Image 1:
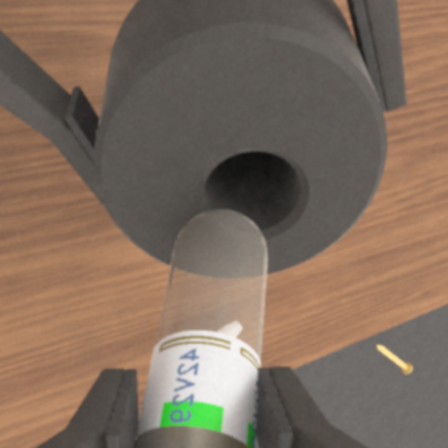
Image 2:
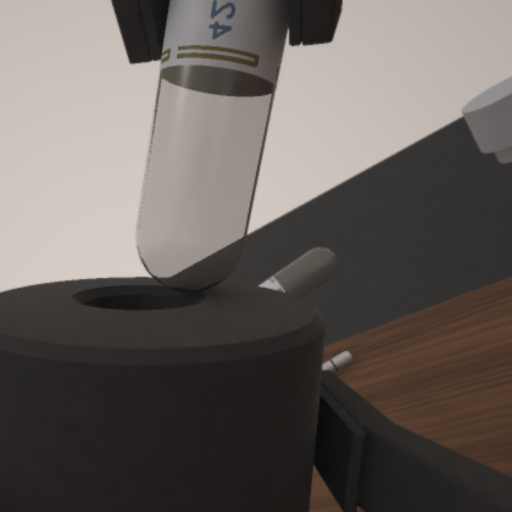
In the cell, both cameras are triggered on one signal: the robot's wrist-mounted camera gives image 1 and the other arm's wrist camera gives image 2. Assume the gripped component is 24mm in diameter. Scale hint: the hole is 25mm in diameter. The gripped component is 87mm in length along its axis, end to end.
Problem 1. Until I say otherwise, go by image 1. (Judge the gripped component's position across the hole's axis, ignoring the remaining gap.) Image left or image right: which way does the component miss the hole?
Image left
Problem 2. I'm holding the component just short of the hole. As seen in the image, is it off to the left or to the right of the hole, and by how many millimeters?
To the left, 7.7 mm
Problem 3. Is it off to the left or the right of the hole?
left
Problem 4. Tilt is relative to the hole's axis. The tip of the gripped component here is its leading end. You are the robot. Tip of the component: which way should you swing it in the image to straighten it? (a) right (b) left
b
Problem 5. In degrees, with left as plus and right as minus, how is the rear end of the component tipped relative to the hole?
+8°
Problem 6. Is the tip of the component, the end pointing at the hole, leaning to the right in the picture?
Yes
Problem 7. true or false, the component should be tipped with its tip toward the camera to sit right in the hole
false
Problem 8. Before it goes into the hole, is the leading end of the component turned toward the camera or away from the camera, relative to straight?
toward
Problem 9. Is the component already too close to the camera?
No
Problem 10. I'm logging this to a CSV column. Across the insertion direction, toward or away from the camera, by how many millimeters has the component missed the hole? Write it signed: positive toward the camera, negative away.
-7.1
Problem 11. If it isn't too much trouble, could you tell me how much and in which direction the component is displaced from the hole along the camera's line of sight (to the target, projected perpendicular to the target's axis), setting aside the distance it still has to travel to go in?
7.1 mm away from the camera
